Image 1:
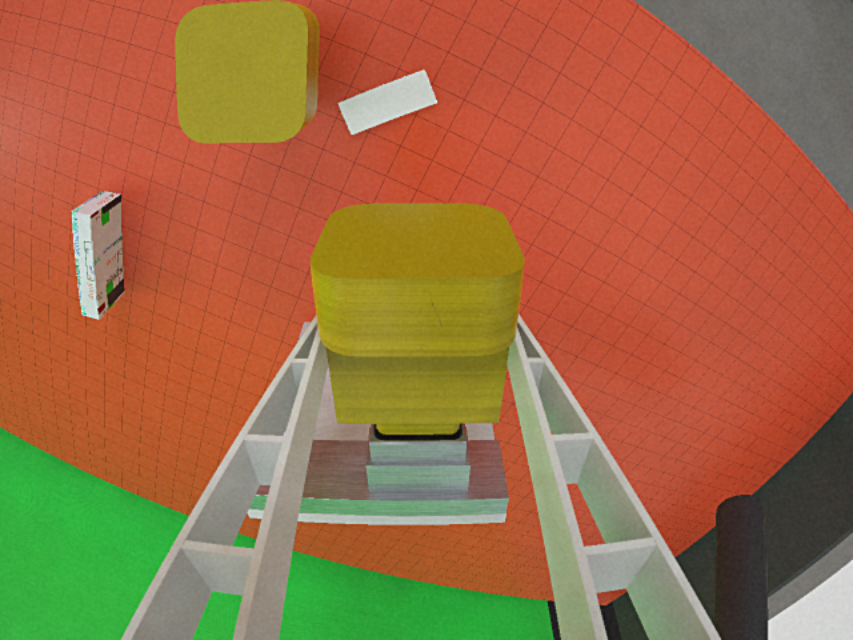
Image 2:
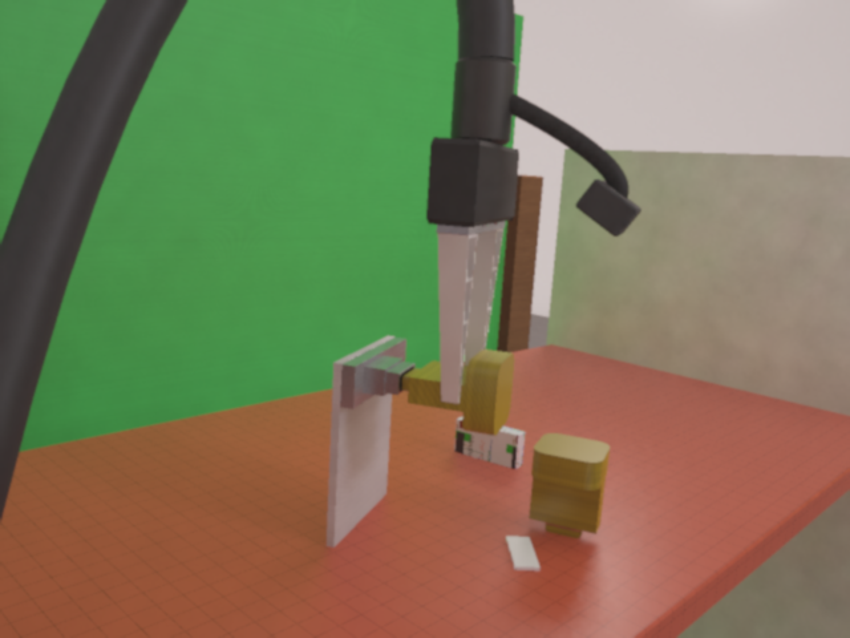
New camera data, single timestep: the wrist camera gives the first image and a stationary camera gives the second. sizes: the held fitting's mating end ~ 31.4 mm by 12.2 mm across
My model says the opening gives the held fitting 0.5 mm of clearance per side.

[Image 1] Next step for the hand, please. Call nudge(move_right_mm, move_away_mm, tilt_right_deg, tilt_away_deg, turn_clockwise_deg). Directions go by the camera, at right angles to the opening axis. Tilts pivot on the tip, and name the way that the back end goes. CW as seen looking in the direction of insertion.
nudge(0.0, 0.0, 0, 0, 0)
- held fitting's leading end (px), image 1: (417, 423)
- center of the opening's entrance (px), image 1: (418, 426)
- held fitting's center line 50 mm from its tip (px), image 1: (417, 313)
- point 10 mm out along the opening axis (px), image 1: (417, 407)
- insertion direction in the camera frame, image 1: [-0.01, 0.84, 0.54]
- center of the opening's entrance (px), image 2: (406, 378)
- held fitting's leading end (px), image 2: (408, 379)
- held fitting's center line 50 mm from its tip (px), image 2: (469, 388)
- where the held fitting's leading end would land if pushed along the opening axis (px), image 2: (406, 378)
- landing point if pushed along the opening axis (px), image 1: (418, 426)
